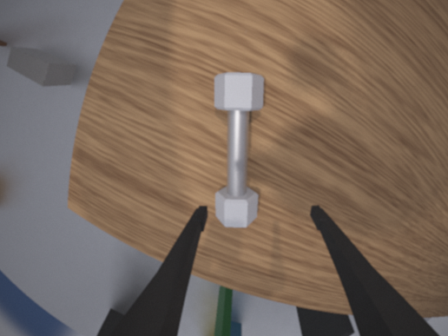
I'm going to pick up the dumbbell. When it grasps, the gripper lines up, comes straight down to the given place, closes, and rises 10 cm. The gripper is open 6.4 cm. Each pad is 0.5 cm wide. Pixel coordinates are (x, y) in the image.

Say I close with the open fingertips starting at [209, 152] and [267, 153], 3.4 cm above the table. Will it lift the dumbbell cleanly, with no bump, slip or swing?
No
